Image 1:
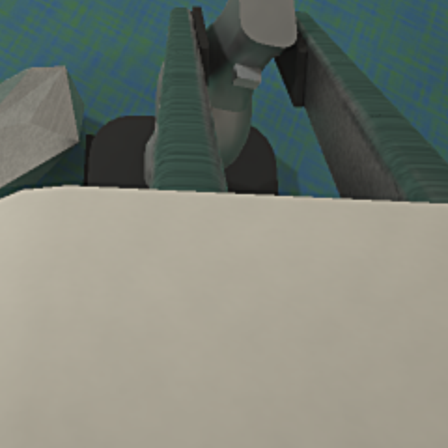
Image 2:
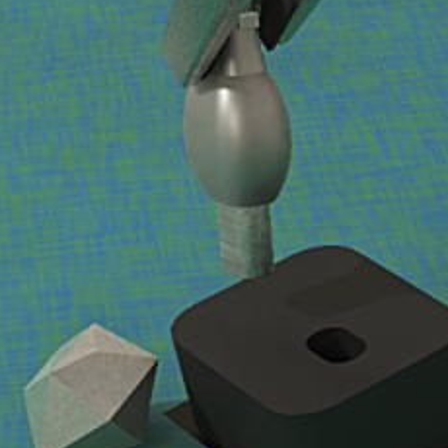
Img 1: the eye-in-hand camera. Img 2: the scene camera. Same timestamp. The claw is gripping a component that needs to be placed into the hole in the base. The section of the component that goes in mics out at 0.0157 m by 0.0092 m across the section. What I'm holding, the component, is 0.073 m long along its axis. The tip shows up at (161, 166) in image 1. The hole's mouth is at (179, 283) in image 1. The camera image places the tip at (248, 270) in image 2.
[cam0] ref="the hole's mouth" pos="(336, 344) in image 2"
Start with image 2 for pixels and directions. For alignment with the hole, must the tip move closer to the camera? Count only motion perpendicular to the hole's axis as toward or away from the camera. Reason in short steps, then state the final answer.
Tip at (248, 270), hole at (336, 344)
Gap along the axis ≈ 12.5 mm
Pushed straight in, it lands at (260, 316)
Its miss has a component of 46.2 px farther from the camera
Scale that way ≈ 2.24 px/mm
Offset = 46.2 / 2.24 = 20.6 mm
Final answer: yes
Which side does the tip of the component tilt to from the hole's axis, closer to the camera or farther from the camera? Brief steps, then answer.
If it were straight, the component would be seen about 61° from end-on
It's seen about 75° from end-on
Its back end leans 75 - 61 = 14° farther from the camera, so its tip points closer to the camera
Final answer: closer
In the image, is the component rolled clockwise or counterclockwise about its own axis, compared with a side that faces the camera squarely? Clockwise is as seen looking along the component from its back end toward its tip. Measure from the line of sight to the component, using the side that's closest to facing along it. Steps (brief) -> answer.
Across its tip, its midline runs from (231, 274) to (265, 267)
Square to the camera, that would run from (229, 272) to (267, 269)
So it's rolled about 26° counterclockwise
Final answer: counterclockwise
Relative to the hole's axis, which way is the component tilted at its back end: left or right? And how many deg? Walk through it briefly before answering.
Tip at (248, 270)
50 mm back along its center line: (230, 59)
If it were straight, that would be at (200, 81)
The difference has a component of 34.8 px right
At about 4.44 px/mm, that's 34.8 / 4.44 = 7.8 mm
Its back end leans asin(7.8 / 50) = 9° that way, so its tip points left
Final answer: right, 9 degrees
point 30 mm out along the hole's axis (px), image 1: (187, 256)
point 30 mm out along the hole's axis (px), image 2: (308, 231)
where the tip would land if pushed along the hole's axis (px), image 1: (159, 181)
